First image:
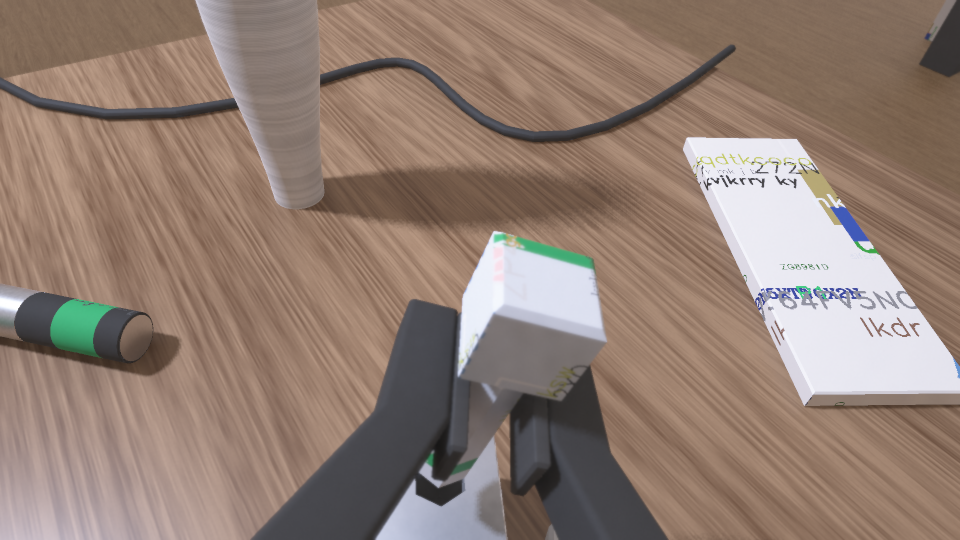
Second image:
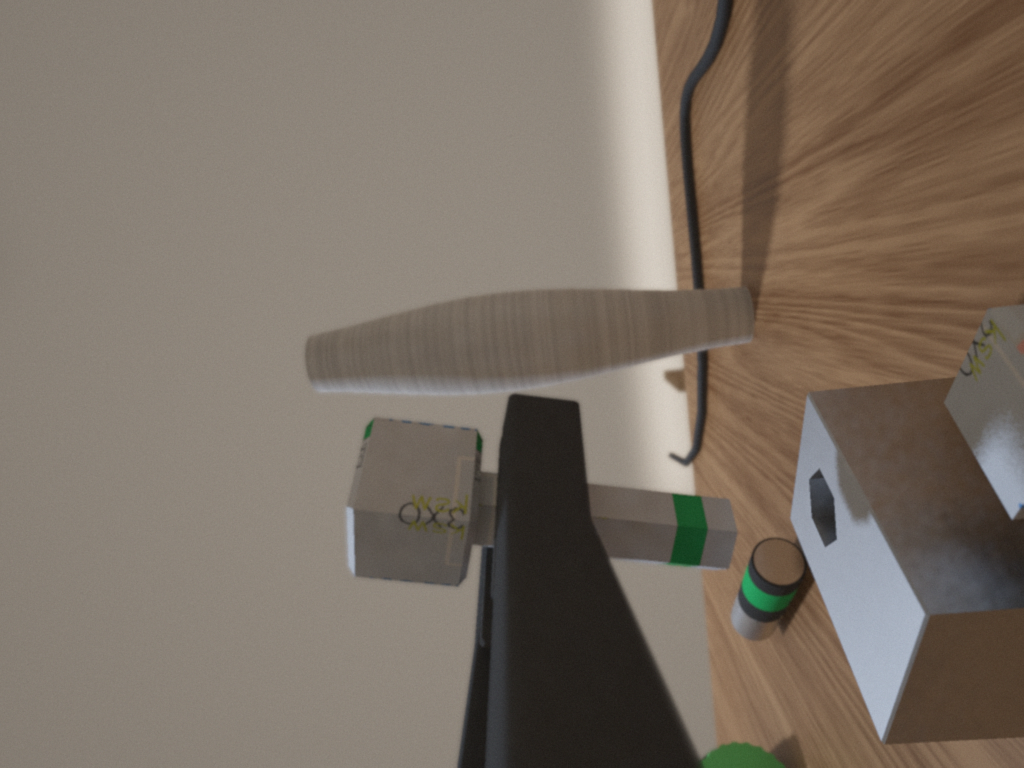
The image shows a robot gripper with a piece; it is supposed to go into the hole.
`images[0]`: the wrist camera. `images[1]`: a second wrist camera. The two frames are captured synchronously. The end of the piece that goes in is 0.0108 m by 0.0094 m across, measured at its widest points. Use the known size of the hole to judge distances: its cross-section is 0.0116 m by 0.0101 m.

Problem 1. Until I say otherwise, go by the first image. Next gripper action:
Swing the piece's back end 17° to the left, pivoting on its tip. Roll it 7° anticlockwise, as seen from its back end. Shift the piece 3.4 mm away from the viewer. Then push it straight in.

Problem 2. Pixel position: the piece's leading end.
(440, 460)

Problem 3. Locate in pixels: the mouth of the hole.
(439, 478)

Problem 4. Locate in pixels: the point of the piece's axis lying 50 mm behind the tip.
(549, 280)

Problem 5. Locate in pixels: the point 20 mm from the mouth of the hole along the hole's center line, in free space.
(439, 428)

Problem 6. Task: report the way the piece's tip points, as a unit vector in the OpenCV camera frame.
[-0.33, 0.68, 0.66]

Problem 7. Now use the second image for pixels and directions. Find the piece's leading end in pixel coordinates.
(721, 534)

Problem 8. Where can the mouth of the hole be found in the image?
(822, 508)

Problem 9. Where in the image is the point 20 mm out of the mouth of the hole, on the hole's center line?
(678, 520)

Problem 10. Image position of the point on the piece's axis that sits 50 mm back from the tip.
(359, 496)

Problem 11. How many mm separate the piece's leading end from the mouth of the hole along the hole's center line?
14.7 mm

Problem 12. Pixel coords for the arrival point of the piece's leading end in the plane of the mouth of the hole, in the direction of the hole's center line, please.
(830, 525)

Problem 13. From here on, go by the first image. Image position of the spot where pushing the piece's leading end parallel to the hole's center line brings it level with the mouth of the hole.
(441, 494)

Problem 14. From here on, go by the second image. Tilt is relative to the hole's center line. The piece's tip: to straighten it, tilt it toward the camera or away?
Toward, by 13°.

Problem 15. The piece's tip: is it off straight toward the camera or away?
Away, by 13°.
